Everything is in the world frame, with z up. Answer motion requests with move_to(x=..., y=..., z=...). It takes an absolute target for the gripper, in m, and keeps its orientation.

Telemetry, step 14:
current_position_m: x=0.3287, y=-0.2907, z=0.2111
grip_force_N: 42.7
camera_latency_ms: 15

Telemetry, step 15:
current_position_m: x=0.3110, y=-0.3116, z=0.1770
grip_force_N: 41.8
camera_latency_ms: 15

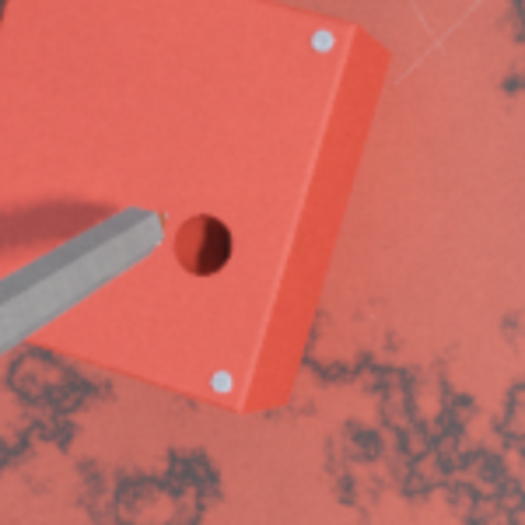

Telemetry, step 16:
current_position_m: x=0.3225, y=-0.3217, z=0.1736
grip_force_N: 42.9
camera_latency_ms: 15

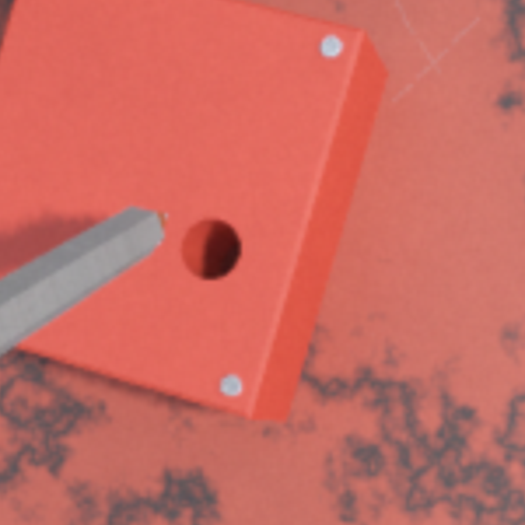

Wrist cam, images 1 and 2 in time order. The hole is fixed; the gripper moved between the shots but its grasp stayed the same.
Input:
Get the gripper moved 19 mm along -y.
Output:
move_to(x=0.3225, y=-0.3407, z=0.1736)
